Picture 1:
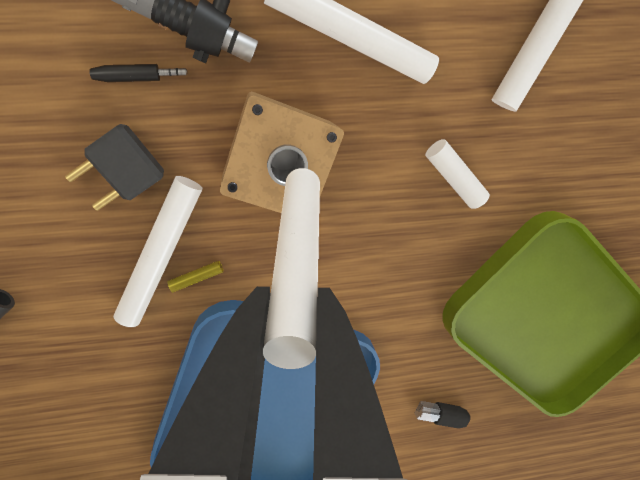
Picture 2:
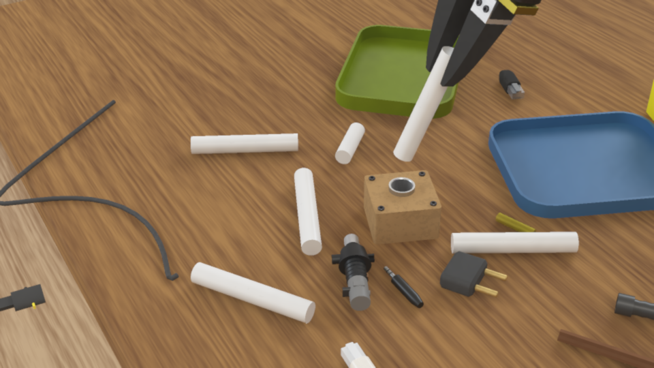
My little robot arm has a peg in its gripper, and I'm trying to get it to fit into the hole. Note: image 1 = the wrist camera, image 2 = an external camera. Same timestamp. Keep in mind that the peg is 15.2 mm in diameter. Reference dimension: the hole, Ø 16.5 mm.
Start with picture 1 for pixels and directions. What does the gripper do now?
Tilt the peg's back end 9.6° right and 16.7° up in the image, pivoting on its tip. Move the peg 4.2 mm left and 2.5 mm up in the image. Then slide it straight in.

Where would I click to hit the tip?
(302, 183)

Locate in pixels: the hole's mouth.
(287, 166)

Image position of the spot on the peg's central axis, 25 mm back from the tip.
(300, 216)

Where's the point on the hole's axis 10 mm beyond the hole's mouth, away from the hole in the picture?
(290, 171)

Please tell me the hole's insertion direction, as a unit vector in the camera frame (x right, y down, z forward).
[-0.16, -0.37, 0.91]

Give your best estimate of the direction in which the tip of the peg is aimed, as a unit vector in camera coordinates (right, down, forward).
[0.01, -0.63, 0.78]

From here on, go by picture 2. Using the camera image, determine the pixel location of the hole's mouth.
(401, 184)

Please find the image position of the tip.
(402, 155)

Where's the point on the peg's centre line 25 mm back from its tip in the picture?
(415, 128)

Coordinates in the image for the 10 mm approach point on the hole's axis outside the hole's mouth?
(402, 174)

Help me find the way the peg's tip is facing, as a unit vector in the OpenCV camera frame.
[-0.33, 0.76, 0.57]

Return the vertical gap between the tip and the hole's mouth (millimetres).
24.2

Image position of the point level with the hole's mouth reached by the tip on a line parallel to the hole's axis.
(401, 181)

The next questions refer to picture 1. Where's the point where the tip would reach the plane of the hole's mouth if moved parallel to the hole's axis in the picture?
(296, 171)
